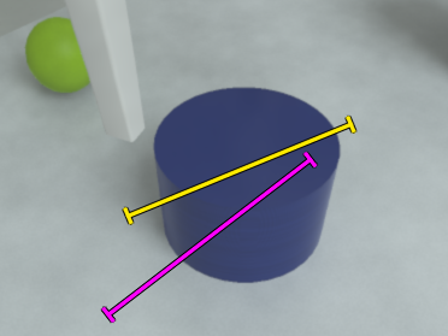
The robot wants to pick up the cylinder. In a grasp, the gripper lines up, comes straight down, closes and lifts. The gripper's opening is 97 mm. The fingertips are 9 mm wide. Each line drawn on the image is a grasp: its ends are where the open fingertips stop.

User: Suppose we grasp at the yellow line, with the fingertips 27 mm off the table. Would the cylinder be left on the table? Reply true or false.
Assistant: false
